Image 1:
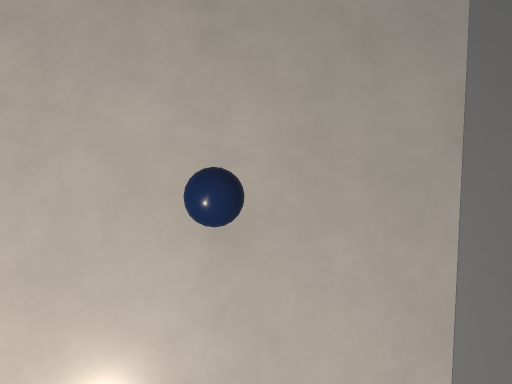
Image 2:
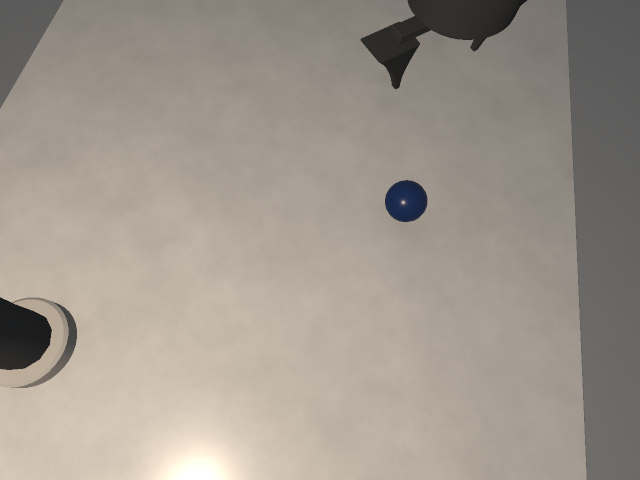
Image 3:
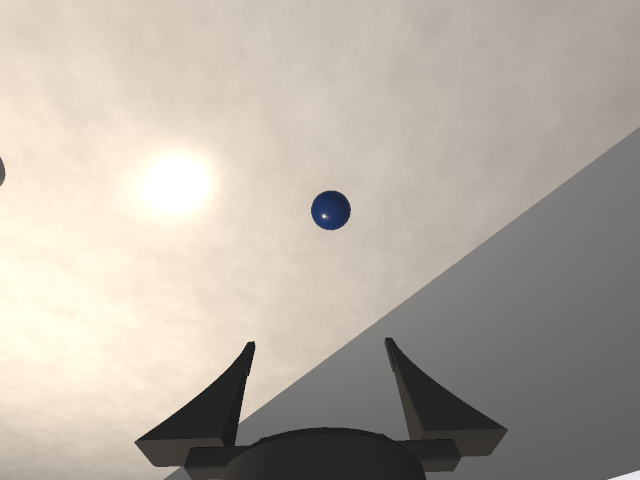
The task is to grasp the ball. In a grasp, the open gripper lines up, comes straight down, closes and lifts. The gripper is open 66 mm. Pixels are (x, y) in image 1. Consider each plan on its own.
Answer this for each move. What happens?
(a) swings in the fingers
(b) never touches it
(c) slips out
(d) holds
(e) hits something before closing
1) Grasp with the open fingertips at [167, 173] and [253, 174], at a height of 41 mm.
c
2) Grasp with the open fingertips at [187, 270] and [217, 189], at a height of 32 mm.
e
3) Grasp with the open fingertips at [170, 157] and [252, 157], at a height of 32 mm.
b
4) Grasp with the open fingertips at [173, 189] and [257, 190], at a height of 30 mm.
d
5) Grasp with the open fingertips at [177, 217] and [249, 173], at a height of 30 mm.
d
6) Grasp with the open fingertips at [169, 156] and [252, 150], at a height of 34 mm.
b
